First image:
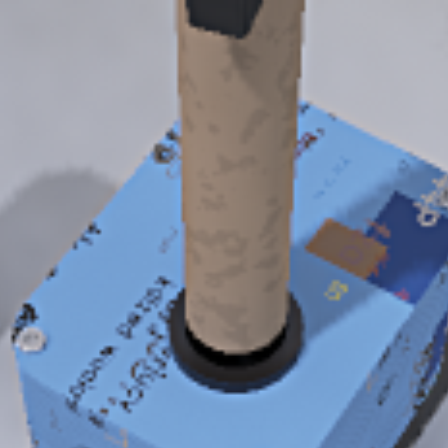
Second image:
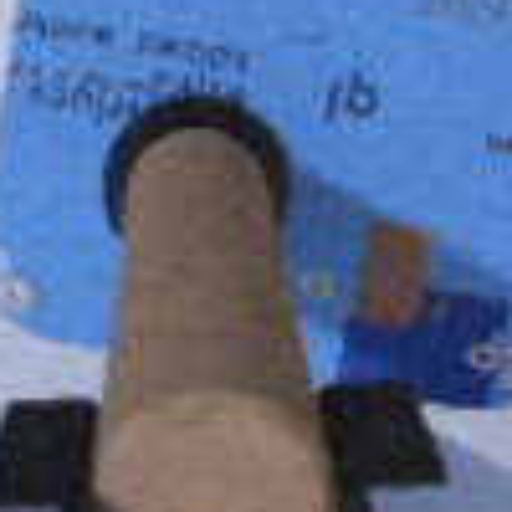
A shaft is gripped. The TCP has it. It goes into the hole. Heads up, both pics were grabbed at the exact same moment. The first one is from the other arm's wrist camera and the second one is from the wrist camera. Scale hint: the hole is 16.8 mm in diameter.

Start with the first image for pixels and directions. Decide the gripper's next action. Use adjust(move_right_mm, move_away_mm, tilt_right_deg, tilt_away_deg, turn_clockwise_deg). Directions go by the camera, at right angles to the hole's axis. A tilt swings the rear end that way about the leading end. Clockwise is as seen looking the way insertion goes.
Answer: adjust(0.0, 0.0, 0, 0, 0)
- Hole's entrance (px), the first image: [235, 325]
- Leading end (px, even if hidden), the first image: [236, 313]
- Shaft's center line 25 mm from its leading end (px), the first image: [237, 216]
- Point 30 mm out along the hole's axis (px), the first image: [237, 209]
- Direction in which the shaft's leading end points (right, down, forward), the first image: [-0.06, 0.49, 0.87]
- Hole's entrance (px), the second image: [196, 190]
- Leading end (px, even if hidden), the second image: [196, 196]
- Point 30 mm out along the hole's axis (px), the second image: [199, 249]
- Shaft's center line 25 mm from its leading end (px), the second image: [199, 246]
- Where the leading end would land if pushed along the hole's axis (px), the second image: [196, 190]
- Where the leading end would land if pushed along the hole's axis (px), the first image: [235, 324]
